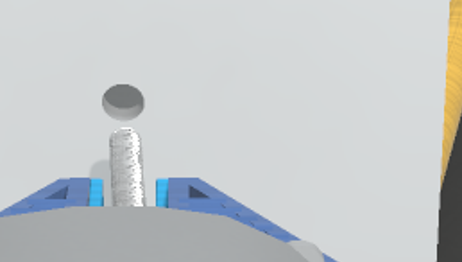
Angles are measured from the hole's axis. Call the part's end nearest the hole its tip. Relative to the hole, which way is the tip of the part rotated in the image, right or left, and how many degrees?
Left, 2.6 degrees
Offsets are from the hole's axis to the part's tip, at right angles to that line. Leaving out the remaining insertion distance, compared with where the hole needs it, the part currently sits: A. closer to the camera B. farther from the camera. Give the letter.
A
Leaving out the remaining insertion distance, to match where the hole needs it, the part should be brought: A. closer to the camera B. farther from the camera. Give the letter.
B
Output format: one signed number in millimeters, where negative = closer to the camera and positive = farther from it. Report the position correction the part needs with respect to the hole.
1
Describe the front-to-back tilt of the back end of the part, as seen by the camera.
Leaning away from the camera
